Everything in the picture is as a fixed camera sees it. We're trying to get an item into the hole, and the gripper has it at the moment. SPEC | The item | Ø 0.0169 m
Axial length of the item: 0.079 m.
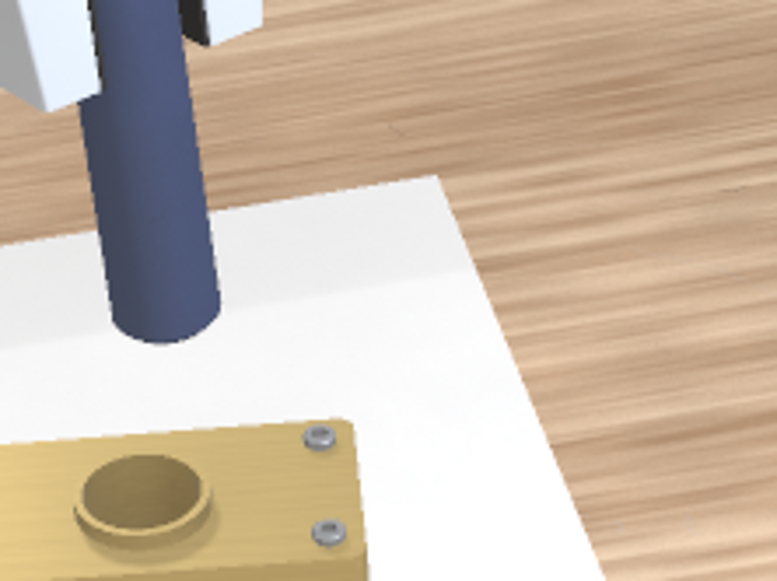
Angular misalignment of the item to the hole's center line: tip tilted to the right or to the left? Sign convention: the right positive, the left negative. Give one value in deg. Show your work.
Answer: Tip at (167, 317)
50 mm back along its center line: (125, 43)
If it were straight, that would be at (138, 42)
The difference has a component of 13.2 px to the left
At about 6.77 px/mm, that's 13.2 / 6.77 = 1.9 mm
Its back end leans asin(1.9 / 50) = 2° that way, so its tip points to the right
=> 2

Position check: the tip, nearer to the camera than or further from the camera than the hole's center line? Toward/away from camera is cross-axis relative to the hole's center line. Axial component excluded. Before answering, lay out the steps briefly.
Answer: Tip at (167, 317), hole at (141, 491)
Gap along the axis ≈ 26.6 mm
Pushed straight in, it lands at (182, 455)
Its miss has a component of 32.2 px further from the camera
Scale that way ≈ 3.97 px/mm
Offset = 32.2 / 3.97 = 8.1 mm
=> Further
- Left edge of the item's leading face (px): (123, 323)
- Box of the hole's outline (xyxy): [82, 454, 201, 529]
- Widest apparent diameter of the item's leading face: 90 px
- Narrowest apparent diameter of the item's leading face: 52 px
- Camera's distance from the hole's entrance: 66.2 cm
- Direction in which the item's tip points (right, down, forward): [0.16, 0.86, 0.48]
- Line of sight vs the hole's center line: 52°
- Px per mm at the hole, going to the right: 6.5
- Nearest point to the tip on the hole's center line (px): (126, 353)
